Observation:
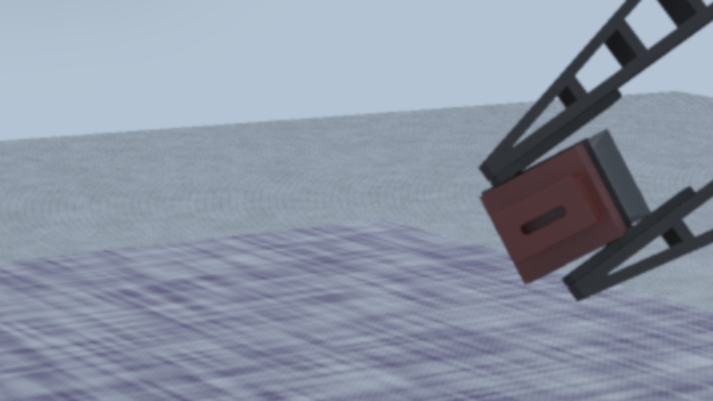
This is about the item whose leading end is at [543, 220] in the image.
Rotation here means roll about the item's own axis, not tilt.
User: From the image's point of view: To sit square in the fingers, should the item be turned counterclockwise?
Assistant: Yes
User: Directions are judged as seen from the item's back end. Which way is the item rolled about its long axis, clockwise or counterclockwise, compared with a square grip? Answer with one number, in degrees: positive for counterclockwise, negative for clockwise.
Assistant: +9
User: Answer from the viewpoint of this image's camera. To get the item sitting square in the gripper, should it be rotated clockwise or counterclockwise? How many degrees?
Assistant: Counterclockwise, 9 deg
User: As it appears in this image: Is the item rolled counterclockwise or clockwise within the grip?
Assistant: Clockwise
